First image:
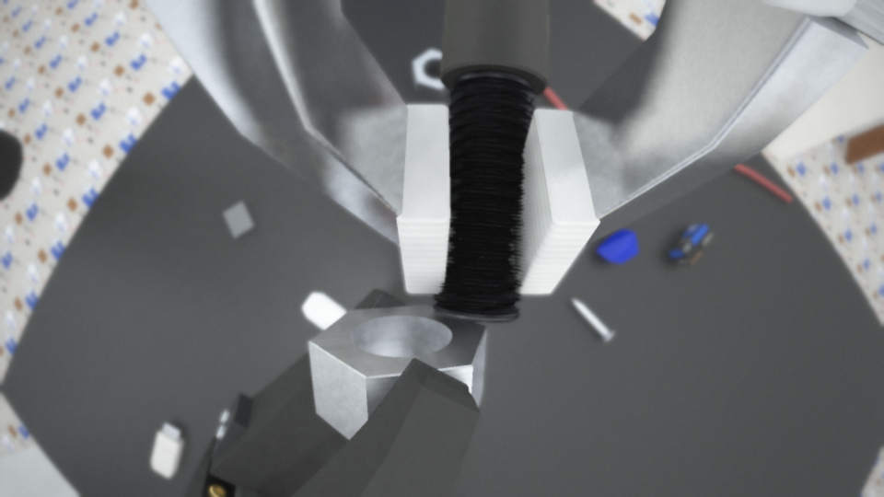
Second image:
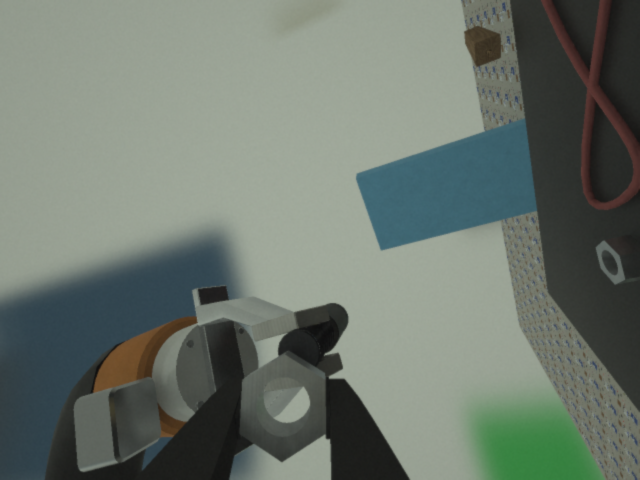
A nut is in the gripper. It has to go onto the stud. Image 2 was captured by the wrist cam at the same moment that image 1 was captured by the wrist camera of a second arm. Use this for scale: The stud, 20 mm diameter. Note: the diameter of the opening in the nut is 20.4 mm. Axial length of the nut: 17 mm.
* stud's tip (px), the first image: [475, 314]
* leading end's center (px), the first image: [401, 334]
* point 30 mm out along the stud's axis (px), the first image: [462, 437]
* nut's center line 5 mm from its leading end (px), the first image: [401, 356]
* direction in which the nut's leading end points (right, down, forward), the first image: [0.02, -0.98, -0.21]
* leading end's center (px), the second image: [287, 396]
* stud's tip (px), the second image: [298, 352]
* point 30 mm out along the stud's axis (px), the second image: [279, 371]
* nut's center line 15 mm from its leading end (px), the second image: [283, 405]
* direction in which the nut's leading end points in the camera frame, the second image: [0.00, 0.26, 0.97]
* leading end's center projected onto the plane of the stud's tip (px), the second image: [289, 393]
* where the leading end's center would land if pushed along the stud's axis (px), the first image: [402, 315]
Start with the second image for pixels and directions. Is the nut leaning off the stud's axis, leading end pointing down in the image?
yes
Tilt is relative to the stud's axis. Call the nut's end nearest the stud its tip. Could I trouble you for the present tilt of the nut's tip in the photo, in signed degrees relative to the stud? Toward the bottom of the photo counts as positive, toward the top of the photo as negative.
+6.8°
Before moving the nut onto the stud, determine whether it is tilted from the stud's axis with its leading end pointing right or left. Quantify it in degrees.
left, 9.4°
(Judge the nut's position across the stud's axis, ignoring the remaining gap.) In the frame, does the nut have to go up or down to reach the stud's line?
It has to go up in the frame.
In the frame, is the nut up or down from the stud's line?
It's down from the line in the frame.
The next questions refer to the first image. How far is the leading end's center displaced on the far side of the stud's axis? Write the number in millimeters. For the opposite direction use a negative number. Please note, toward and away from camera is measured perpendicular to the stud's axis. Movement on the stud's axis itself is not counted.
-9
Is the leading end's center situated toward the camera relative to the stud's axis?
yes
